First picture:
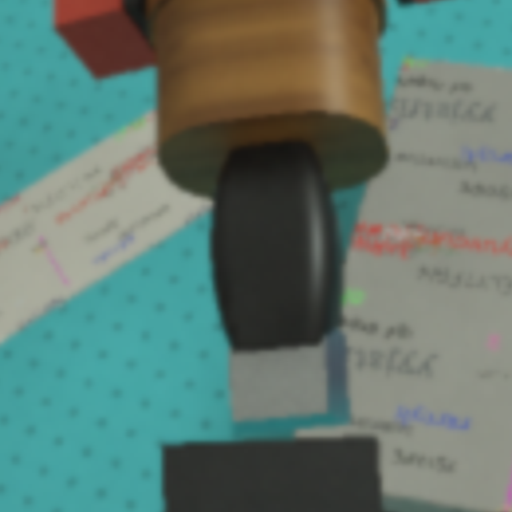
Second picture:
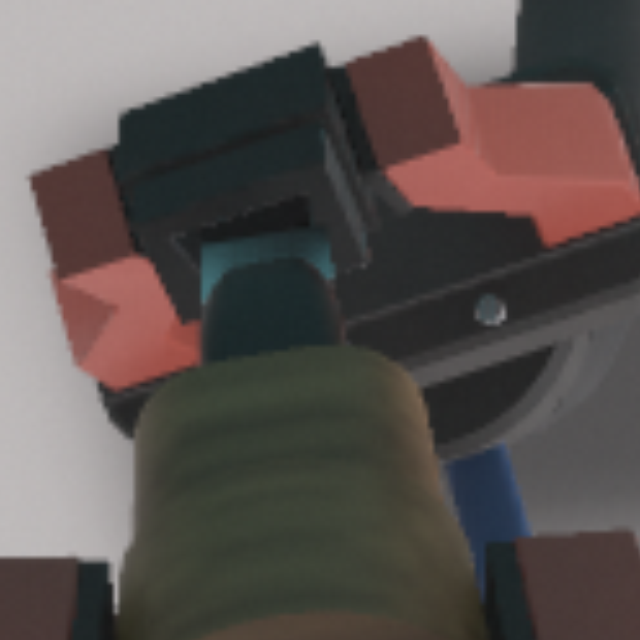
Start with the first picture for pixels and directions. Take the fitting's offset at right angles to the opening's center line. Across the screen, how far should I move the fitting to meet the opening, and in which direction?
1.7 mm to the left
